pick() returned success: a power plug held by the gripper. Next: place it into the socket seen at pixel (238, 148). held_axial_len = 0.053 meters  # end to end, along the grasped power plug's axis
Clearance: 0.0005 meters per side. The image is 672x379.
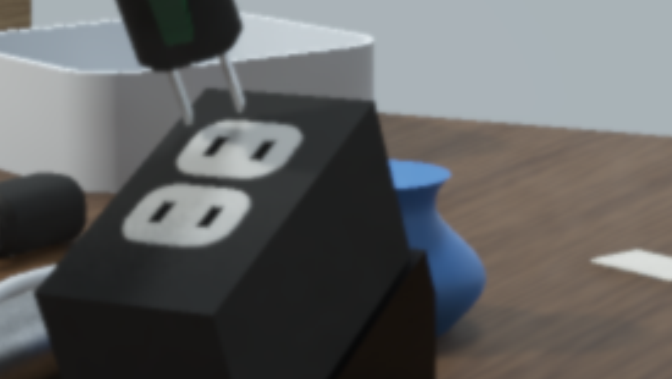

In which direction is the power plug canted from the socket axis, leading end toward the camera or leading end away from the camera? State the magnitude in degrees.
Toward, 9.0°
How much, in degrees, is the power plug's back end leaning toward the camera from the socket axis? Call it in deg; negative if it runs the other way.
-9.0
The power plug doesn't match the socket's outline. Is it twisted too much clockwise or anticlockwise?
anticlockwise
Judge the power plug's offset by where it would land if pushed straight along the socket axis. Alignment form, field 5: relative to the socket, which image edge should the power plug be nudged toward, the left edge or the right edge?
Right edge
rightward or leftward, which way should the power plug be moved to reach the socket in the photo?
rightward
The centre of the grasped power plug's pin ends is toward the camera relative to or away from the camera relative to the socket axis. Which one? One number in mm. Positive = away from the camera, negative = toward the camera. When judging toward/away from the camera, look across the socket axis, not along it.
12.8
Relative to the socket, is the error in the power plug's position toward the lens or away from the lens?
Away from the lens
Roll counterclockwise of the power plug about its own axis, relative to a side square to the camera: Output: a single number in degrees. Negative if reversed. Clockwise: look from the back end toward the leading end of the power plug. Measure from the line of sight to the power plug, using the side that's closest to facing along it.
-9.9
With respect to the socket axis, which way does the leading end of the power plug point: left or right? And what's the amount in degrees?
Right, 4.0°
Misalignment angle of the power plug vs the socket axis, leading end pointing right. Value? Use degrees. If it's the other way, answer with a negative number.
4.0
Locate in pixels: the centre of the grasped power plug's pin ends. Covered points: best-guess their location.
(215, 113)
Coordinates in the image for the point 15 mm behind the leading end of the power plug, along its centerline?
(195, 57)
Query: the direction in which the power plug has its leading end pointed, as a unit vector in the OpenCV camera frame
[0.30, 0.87, 0.39]
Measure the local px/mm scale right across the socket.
4.3
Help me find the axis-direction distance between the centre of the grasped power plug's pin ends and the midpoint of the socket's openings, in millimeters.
3.2 mm
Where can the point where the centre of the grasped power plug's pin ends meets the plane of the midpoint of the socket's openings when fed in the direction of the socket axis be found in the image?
(218, 124)
